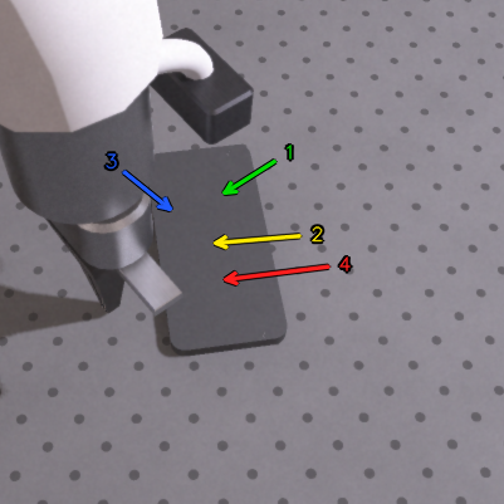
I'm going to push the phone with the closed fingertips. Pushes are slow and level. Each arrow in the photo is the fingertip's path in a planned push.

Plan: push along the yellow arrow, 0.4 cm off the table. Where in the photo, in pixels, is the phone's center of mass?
(213, 243)

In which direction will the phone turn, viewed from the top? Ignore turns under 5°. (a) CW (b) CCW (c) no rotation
c
